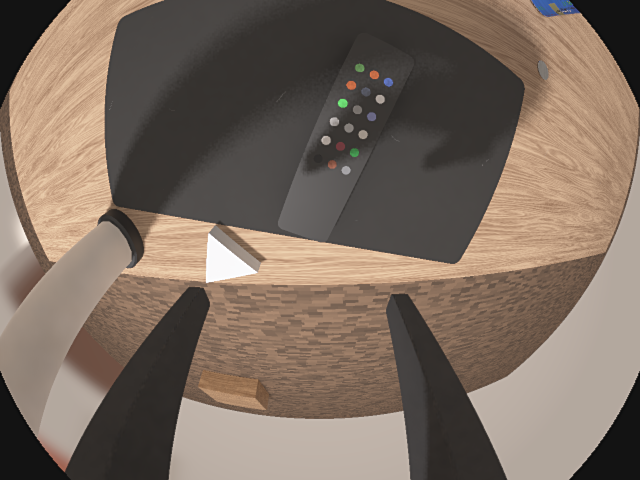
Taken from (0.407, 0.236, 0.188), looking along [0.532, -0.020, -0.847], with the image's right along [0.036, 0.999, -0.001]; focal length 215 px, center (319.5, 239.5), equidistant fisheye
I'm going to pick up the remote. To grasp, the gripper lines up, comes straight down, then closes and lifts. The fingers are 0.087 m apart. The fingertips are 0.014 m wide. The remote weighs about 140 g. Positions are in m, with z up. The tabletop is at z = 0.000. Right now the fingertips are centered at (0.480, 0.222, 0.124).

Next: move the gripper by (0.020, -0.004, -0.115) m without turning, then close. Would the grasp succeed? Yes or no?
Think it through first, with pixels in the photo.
Open fingertips: (259, 222) and (350, 224)
Their height above the table: 0.010 m
Way in: clear.
The fingers overlap it by 0.010 m from their tips.
They meet a corner or a slope.
That's too steep for friction to hold.
Answer: No
